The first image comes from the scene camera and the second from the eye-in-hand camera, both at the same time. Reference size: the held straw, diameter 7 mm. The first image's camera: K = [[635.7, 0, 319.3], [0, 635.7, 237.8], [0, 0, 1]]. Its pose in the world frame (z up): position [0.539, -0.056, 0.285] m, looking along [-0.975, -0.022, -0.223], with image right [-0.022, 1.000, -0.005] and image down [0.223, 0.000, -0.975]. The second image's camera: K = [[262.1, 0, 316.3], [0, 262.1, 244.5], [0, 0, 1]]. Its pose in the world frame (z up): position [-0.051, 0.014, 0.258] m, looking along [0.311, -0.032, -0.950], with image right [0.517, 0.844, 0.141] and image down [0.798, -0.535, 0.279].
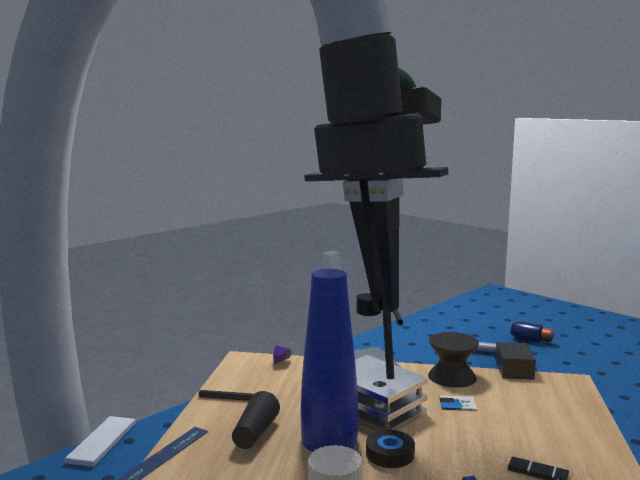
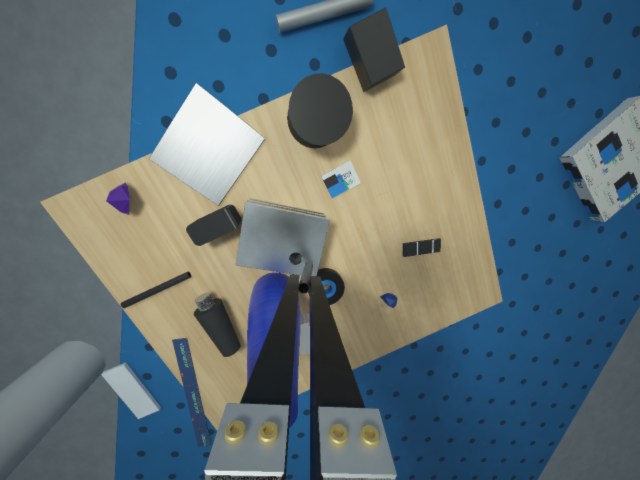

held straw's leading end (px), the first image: (390, 378)
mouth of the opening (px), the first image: (379, 384)
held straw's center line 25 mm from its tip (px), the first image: (388, 349)
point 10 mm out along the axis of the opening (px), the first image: (379, 373)
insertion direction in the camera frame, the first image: [0.01, 0.97, 0.22]
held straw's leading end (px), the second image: (309, 263)
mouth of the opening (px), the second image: (295, 258)
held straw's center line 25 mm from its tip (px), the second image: (307, 269)
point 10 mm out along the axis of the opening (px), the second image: (296, 262)
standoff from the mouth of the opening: 8.8 mm
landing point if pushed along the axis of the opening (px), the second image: (308, 259)
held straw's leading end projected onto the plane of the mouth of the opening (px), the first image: (390, 387)
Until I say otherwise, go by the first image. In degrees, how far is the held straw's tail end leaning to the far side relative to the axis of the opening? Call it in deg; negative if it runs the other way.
11.3
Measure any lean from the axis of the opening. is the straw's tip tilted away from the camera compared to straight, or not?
no
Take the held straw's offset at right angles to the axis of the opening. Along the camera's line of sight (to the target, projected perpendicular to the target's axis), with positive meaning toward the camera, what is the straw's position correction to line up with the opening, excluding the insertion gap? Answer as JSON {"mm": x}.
{"mm": -6.3}
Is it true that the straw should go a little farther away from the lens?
Yes
